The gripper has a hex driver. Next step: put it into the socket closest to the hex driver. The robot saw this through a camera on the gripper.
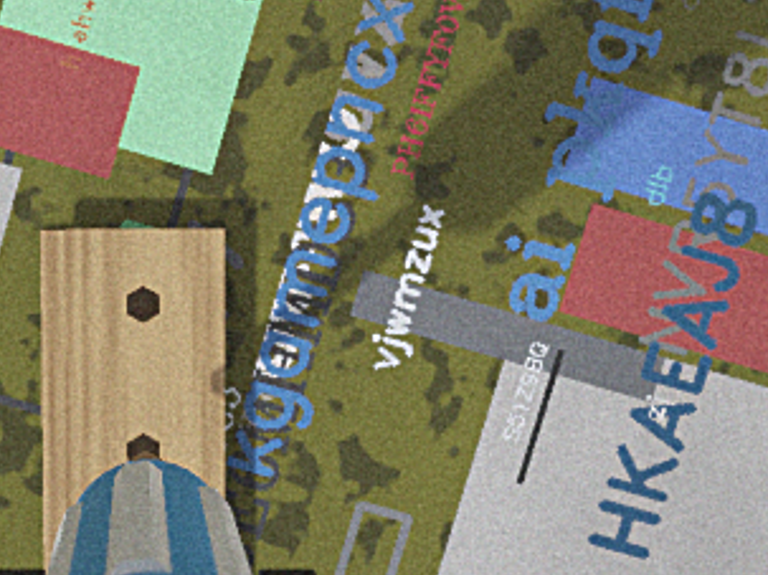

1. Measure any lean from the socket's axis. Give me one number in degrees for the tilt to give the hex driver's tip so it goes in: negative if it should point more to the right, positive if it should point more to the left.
+2.3°
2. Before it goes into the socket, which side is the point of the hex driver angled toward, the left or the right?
It's angled toward the right.
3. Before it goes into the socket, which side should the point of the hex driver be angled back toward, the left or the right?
It should be angled back toward the left.
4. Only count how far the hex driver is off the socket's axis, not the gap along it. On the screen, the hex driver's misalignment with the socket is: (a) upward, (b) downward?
(a) upward
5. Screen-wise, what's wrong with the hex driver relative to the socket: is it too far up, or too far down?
It's too far up on the screen.
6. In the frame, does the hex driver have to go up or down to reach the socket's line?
It has to go down in the frame.
